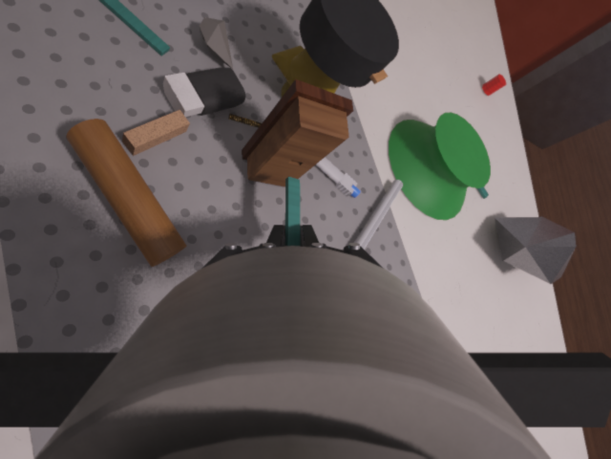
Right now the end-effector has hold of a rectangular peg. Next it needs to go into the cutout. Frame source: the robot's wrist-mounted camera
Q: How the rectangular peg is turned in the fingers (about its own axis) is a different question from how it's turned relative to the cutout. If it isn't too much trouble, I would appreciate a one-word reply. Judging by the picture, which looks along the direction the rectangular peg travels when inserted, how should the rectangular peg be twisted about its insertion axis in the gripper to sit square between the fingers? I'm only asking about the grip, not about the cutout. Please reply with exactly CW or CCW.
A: CCW
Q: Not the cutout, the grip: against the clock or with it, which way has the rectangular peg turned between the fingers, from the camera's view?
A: with
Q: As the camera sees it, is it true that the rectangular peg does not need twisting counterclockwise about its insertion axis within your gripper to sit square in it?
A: No
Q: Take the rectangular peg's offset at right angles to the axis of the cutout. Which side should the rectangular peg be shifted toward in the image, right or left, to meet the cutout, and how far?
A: Right, 2.2 mm
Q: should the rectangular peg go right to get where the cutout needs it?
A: yes
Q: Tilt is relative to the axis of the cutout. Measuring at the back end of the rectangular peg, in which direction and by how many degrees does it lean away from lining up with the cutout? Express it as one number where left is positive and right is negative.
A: +3°
